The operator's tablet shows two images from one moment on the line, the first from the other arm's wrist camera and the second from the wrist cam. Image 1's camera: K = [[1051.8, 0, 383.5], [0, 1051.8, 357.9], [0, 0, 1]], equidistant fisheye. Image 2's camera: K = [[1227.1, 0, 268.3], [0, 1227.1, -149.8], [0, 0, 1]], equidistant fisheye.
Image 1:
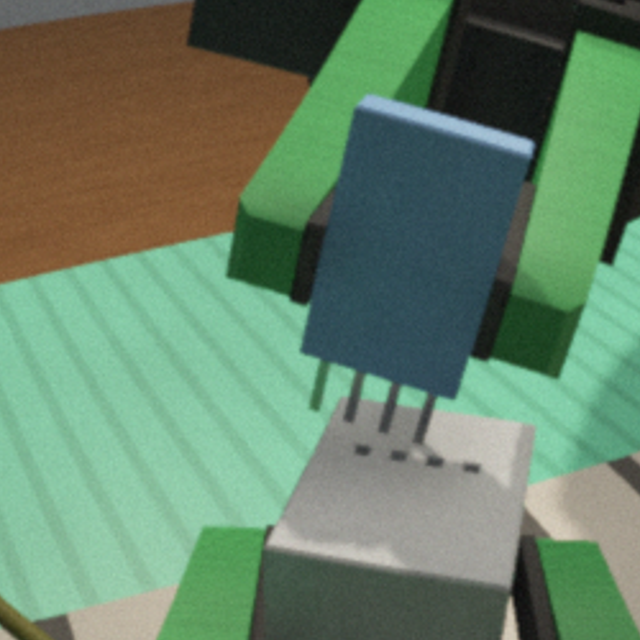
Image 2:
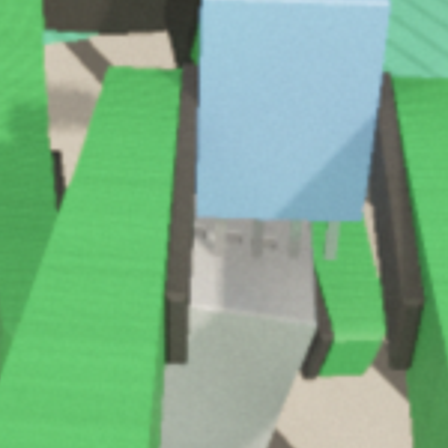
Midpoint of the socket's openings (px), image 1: (416, 458)
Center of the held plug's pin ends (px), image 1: (366, 424)
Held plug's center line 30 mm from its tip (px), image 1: (444, 132)
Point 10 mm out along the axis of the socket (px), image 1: (424, 364)
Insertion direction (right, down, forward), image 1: [-0.05, 0.89, 0.46]
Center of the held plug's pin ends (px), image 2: (274, 254)
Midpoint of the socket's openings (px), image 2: (216, 233)
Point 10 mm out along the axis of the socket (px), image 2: (238, 159)
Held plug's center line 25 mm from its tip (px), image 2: (291, 43)
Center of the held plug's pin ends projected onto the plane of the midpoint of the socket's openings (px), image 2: (271, 262)
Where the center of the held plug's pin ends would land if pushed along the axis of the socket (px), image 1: (365, 435)
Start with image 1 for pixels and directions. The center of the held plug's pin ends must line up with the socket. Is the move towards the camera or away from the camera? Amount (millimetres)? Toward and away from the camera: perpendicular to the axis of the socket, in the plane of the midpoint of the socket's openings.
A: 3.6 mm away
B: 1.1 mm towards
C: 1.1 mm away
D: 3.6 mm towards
D
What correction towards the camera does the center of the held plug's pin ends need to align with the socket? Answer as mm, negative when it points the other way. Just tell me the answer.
3.6
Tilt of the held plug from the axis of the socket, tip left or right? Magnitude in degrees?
Left, 10 degrees
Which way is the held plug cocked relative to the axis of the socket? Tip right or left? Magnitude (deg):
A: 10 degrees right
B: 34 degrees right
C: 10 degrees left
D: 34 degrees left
C
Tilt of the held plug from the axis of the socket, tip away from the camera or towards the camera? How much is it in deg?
Away, 2 degrees
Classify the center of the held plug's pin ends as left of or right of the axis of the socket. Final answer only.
Left
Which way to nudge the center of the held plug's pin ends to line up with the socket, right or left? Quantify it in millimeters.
Right, 4.9 mm
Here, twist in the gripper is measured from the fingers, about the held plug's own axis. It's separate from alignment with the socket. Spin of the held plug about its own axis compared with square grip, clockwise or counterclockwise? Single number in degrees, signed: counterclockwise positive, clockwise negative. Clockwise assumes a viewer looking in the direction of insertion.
0
